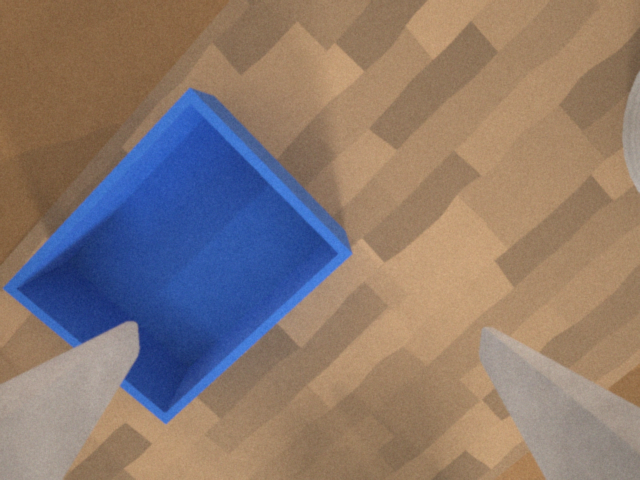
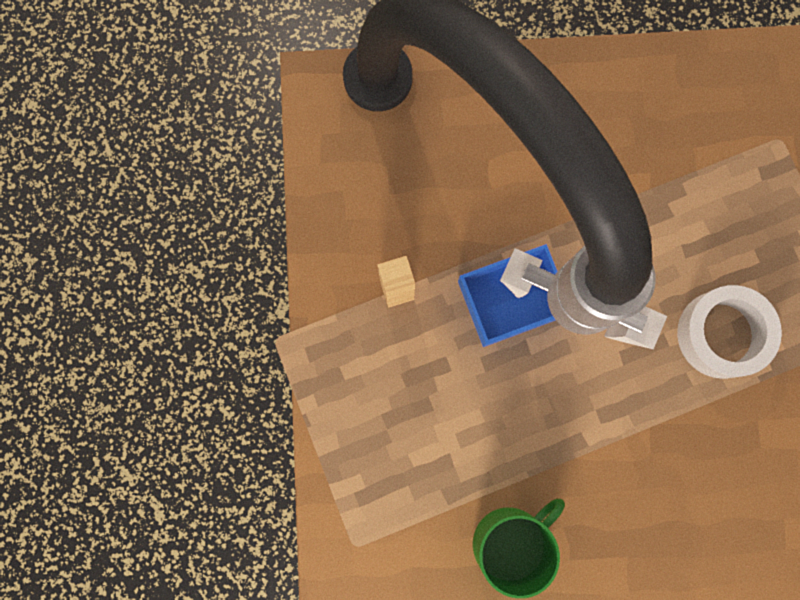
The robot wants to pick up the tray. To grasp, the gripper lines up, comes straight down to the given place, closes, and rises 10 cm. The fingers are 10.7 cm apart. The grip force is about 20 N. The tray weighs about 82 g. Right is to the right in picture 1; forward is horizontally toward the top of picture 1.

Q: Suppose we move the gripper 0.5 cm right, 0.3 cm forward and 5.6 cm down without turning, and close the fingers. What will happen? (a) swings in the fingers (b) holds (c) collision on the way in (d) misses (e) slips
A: b

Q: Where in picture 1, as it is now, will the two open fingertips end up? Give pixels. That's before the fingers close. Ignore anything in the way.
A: [197, 271] and [445, 275]
